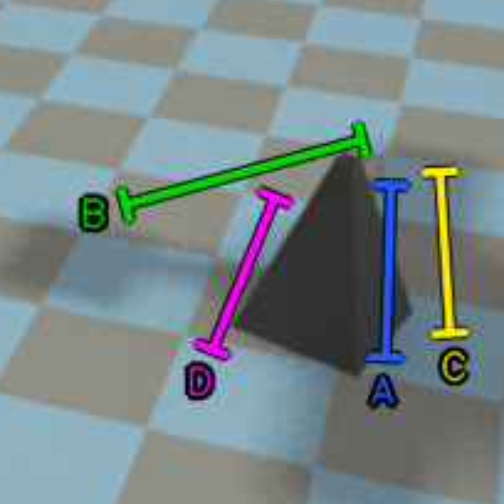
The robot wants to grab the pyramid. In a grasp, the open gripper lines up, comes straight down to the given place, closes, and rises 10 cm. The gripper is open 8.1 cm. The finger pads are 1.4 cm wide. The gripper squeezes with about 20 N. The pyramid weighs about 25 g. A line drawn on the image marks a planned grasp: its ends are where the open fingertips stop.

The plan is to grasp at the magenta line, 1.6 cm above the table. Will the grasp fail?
Yes.
